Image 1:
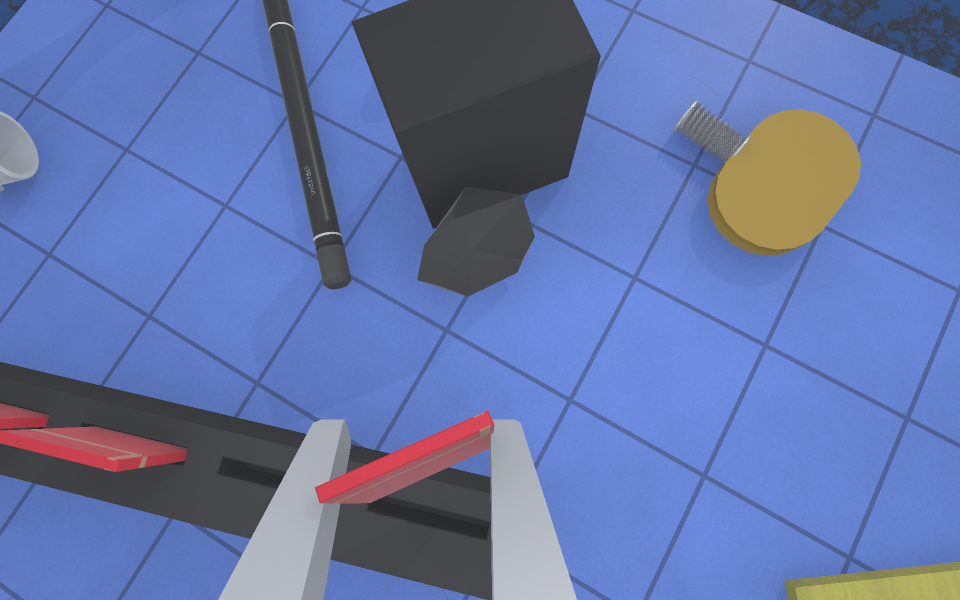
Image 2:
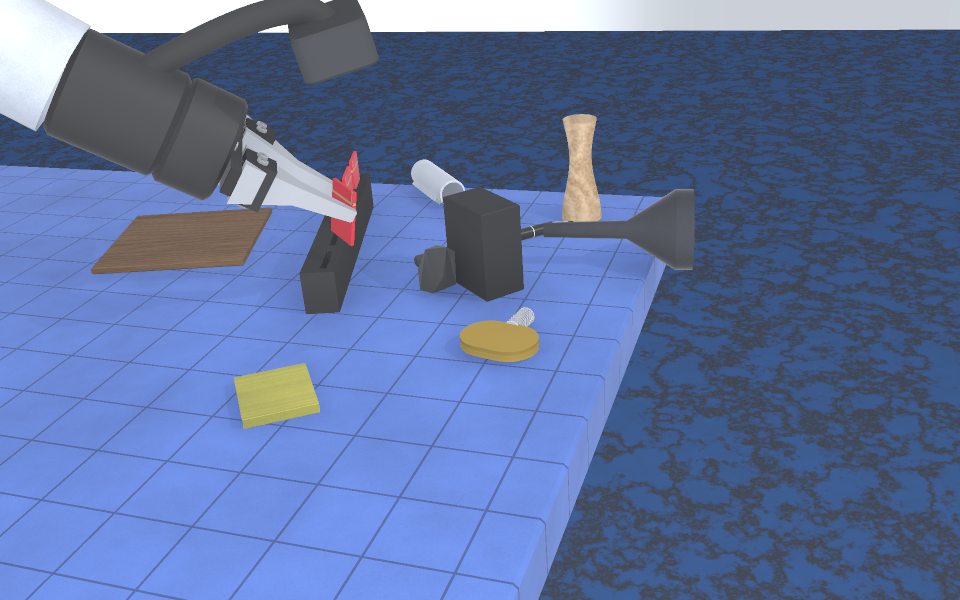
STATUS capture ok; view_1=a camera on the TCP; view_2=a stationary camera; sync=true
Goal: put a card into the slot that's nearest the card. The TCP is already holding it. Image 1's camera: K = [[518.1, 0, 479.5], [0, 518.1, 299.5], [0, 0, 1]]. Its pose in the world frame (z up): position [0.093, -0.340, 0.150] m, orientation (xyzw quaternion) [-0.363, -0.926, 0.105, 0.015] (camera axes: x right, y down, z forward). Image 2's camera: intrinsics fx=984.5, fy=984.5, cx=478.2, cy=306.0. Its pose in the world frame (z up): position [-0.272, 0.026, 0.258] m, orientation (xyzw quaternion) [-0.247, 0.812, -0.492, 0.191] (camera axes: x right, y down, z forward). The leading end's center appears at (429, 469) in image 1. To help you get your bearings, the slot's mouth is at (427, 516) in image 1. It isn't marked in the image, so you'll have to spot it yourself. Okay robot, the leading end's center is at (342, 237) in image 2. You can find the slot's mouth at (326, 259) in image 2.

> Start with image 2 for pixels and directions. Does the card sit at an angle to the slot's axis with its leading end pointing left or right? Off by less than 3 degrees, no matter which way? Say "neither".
Left

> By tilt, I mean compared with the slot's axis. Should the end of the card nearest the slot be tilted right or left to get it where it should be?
right

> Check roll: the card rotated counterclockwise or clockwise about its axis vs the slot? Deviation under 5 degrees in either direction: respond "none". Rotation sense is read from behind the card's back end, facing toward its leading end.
Counterclockwise

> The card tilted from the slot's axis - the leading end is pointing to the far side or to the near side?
Far side

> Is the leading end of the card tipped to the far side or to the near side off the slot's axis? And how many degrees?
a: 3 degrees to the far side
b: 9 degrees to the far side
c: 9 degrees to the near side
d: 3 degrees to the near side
a

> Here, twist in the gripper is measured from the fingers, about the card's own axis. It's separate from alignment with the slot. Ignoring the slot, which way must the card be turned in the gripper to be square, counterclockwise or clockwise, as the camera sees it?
It must be turned clockwise in the gripper.

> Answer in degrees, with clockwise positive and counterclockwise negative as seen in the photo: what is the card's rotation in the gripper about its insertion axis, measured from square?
-24°
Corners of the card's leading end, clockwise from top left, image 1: (366, 491), (485, 437), (490, 448), (370, 503)
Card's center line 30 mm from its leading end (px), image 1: (408, 456)
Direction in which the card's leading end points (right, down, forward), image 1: [0.00, 0.36, 0.93]
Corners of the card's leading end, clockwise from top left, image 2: (330, 230), (333, 229), (353, 245), (350, 246)
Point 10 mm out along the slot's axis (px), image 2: (323, 243)
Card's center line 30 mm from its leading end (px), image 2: (344, 188)
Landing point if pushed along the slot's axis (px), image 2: (344, 258)
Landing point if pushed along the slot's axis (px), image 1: (437, 462)

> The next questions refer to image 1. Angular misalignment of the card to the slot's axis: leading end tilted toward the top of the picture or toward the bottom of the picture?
Down

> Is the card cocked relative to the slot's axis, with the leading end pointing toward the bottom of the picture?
Yes
